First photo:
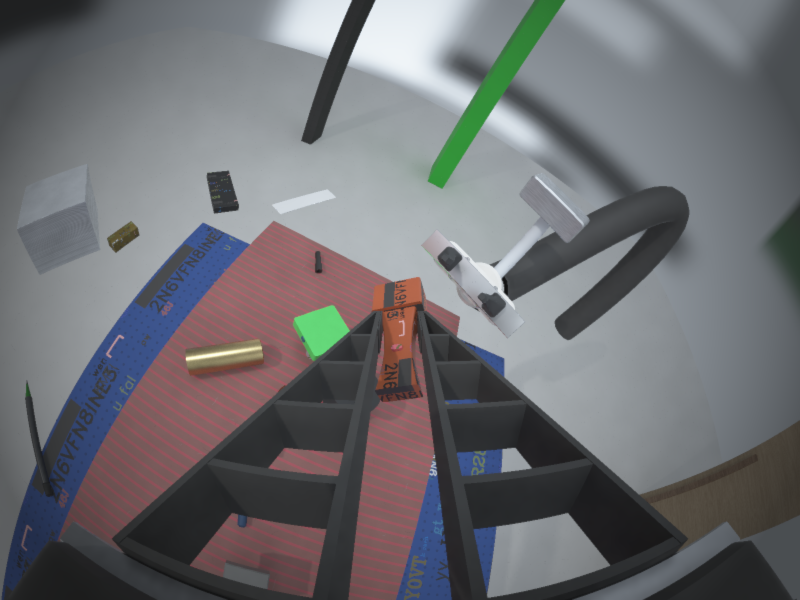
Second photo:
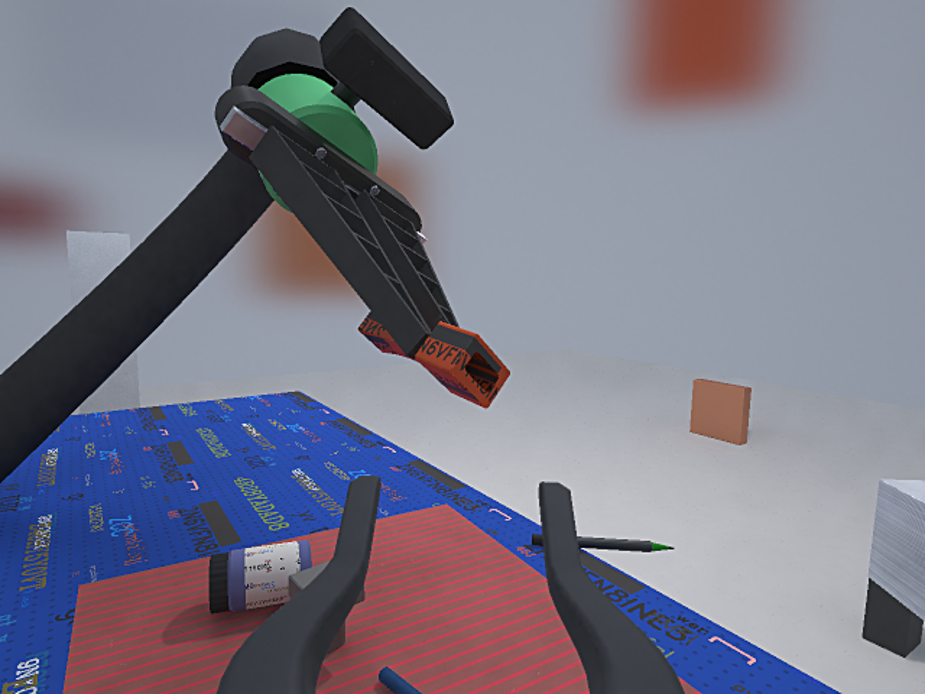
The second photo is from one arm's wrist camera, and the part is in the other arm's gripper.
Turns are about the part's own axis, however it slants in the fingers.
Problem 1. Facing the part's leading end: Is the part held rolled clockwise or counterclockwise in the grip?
Clockwise

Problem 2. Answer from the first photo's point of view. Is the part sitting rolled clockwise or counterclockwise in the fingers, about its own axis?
Counterclockwise
